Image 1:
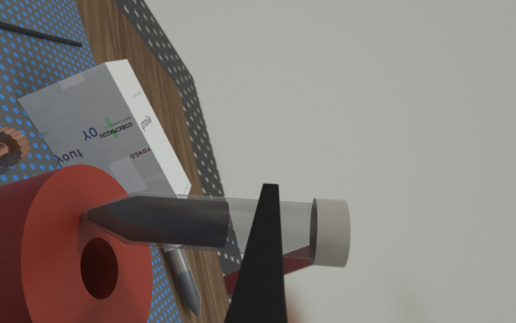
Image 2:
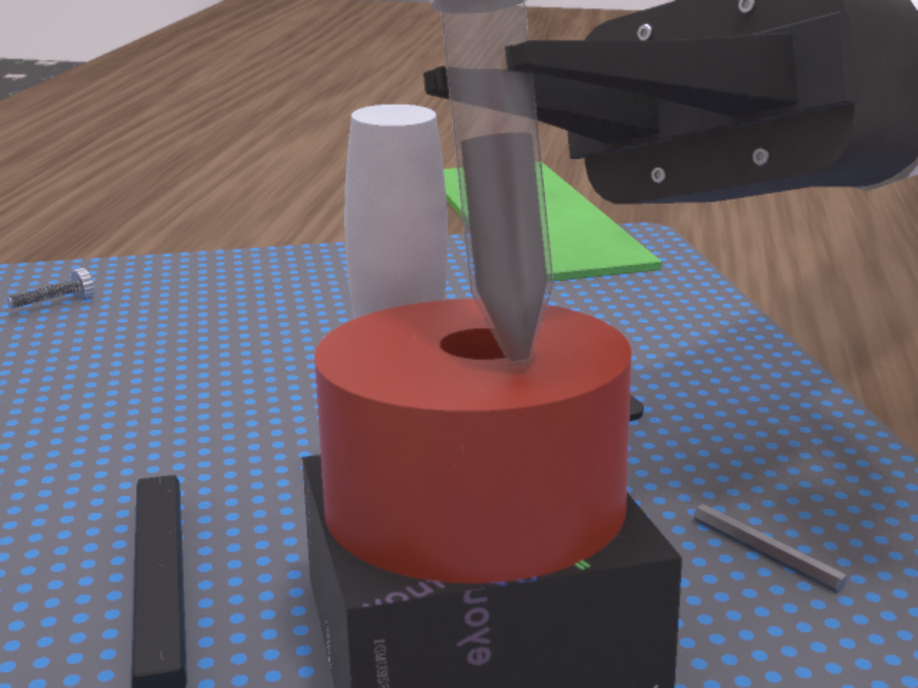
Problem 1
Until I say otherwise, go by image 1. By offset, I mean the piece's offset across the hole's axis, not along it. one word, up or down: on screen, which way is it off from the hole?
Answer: up

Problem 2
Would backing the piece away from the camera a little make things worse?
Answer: No

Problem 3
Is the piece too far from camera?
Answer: No

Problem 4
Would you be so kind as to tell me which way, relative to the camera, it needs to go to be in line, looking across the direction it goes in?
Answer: Away from the camera

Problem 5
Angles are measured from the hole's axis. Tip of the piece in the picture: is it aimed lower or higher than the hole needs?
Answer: higher

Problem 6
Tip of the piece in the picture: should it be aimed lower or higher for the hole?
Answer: lower

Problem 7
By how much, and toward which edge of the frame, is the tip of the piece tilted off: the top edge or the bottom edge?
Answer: 19° toward the top edge

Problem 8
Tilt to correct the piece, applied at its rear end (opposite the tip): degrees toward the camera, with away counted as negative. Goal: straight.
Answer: 2°

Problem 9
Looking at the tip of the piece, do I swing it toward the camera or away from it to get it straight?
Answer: Away

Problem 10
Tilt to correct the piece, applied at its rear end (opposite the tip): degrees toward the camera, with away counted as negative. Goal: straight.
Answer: 2°
